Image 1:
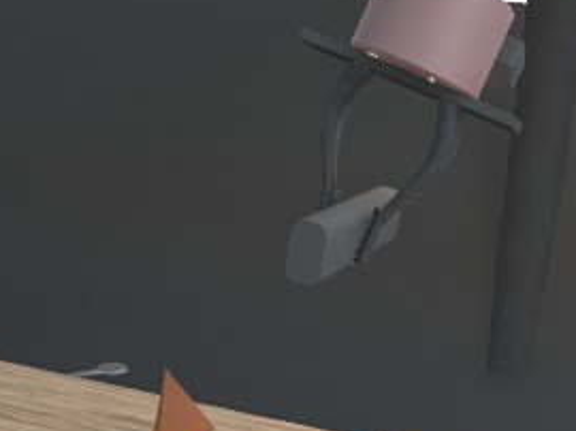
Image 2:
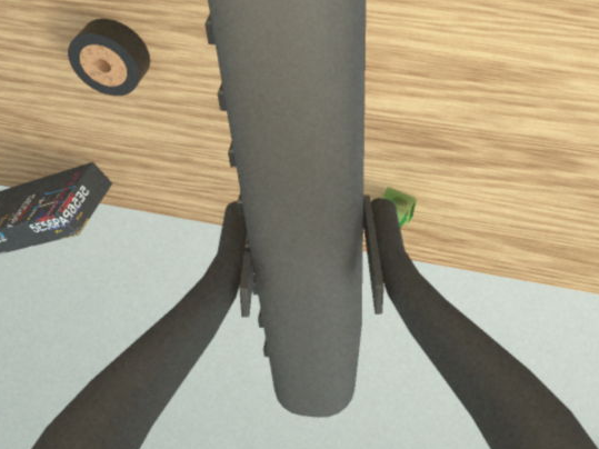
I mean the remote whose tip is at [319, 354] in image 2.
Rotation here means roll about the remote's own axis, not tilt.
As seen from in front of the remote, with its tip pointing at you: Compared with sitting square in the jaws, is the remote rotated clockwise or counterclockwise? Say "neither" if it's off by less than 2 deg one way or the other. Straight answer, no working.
Counterclockwise
